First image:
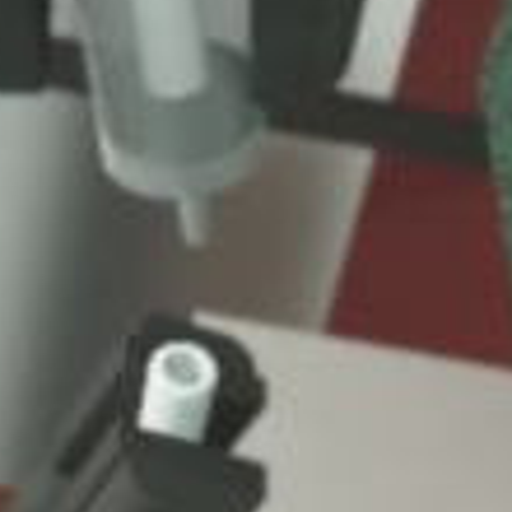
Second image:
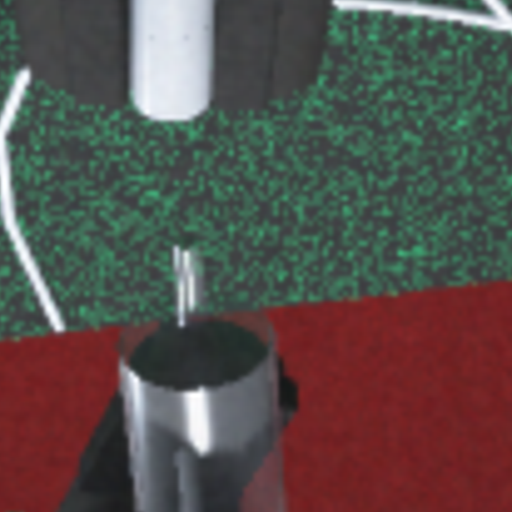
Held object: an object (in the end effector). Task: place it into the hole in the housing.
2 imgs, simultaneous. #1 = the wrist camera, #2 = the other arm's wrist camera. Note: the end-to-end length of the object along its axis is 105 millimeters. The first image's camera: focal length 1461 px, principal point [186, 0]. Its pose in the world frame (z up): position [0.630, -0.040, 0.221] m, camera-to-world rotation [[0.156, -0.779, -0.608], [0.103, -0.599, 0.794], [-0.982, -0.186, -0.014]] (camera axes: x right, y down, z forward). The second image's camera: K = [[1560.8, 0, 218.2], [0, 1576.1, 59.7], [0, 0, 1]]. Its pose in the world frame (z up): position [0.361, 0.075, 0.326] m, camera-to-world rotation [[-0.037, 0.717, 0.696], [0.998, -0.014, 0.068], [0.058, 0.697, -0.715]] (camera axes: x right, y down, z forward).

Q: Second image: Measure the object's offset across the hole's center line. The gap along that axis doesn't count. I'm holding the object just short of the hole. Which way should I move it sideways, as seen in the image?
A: Left.

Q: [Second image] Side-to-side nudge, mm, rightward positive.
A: -2.2 mm

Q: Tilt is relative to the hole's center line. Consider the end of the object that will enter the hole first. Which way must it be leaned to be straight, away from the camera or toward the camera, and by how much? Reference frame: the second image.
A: Toward the camera, 15°

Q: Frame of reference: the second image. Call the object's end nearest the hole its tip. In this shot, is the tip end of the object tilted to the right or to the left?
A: It's tilted to the left.

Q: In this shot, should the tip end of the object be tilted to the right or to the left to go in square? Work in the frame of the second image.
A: It should be tilted to the right.

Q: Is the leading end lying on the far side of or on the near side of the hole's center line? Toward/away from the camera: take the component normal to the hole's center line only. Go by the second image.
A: Near side
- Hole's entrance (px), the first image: [184, 368]
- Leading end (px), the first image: [199, 236]
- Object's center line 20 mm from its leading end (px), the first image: [179, 101]
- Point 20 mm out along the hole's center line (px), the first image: [206, 263]
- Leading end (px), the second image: [187, 242]
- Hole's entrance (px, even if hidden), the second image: [171, 96]
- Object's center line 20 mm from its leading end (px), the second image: [199, 380]
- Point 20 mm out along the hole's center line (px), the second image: [169, 222]
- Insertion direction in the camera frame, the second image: [0.04, -0.73, -0.68]
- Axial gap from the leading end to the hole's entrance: 22.0 mm
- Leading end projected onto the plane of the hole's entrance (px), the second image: [191, 104]
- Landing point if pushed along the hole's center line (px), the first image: [175, 353]

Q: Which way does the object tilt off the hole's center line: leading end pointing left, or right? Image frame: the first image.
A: Right
